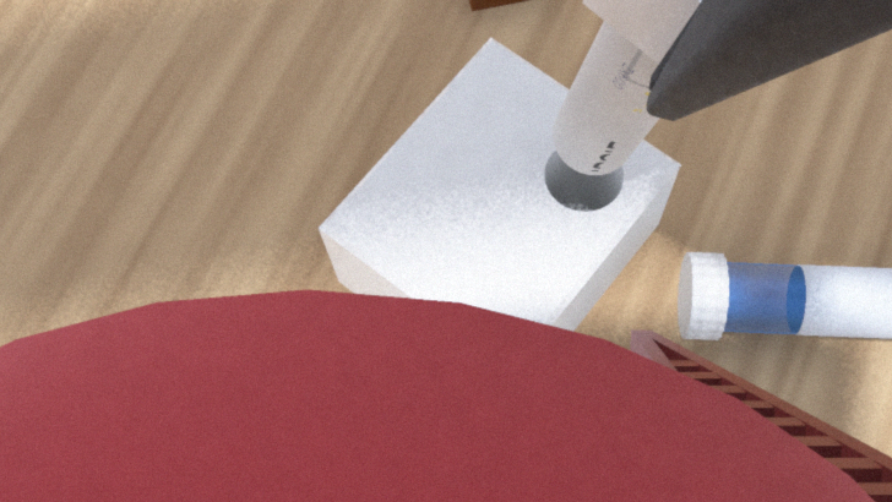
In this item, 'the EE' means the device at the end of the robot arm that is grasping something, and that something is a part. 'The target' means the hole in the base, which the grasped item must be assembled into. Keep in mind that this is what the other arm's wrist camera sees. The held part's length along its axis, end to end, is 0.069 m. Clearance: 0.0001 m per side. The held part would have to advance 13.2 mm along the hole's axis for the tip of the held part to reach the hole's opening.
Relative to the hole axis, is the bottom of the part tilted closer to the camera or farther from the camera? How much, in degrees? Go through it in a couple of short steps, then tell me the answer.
Bottom at (593, 135)
30 mm back along its center line: (636, 66)
If it were straight, that would be at (612, 35)
The difference has a component of 24.9 px closer to the camera
At about 5.86 px/mm, that's 24.9 / 5.86 = 4.2 mm
Its back end leans asin(4.2 / 30) = 8° that way, so its bottom points farther from the camera
Answer: Farther, 8 deg

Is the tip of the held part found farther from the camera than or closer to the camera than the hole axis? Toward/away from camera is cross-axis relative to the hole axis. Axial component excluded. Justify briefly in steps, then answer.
Bottom at (593, 135), hole at (584, 175)
Gap along the axis ≈ 13.2 mm
Pushed straight in, it lands at (586, 169)
Its miss has a component of 5.8 px farther from the camera
Scale that way ≈ 4.81 px/mm
Offset = 5.8 / 4.81 = 1.2 mm
Answer: Farther

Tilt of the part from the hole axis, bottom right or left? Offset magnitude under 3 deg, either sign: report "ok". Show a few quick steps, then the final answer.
Bottom at (593, 135)
30 mm back along its center line: (636, 66)
If it were straight, that would be at (612, 35)
The difference has a component of 29.3 px right
At about 6.82 px/mm, that's 29.3 / 6.82 = 4.3 mm
Its back end leans asin(4.3 / 30) = 8° that way, so its bottom points left
Answer: Left

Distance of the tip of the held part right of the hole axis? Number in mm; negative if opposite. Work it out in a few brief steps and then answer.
Bottom at (593, 135), hole at (584, 175)
Gap along the axis ≈ 13.2 mm
Pushed straight in, it lands at (586, 169)
Its miss has a component of 1.6 px right
Scale that way ≈ 5.36 px/mm
Offset = 1.6 / 5.36 = 0.3 mm
Answer: 0.3
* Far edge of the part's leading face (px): (601, 96)
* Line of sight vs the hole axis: 27 deg
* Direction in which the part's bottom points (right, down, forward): [-0.11, 0.15, 0.98]
